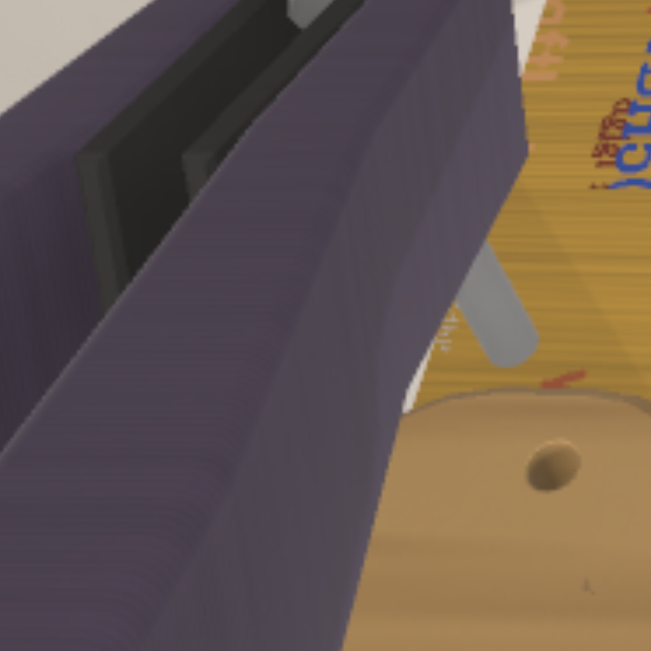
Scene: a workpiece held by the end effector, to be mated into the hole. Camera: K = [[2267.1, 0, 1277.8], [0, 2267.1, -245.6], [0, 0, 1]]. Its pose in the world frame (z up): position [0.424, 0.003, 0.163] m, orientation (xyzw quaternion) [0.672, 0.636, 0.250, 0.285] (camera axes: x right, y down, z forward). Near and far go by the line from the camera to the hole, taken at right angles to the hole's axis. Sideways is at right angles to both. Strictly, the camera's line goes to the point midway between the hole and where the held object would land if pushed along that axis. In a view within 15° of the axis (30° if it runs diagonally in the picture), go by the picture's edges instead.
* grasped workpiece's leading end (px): (514, 347)
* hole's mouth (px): (552, 465)
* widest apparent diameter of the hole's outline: 57 px
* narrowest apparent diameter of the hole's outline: 43 px
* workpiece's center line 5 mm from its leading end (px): (492, 309)
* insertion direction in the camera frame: [0.02, 0.71, 0.70]
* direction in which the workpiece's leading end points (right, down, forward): [0.06, 0.71, 0.70]
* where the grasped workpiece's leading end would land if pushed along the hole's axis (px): (559, 438)
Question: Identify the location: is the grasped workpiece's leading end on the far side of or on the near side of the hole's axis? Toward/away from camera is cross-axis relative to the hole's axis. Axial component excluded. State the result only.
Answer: far side
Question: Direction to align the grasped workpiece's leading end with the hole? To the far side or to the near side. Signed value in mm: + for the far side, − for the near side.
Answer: -2
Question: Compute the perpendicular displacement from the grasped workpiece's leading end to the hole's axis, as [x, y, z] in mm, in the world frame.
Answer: [0.0, 0.1, 2.2]
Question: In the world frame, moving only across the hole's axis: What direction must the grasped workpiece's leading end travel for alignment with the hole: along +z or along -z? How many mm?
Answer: +z, 2 mm
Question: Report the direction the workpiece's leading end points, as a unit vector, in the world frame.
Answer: [1.00, 0.00, 0.00]
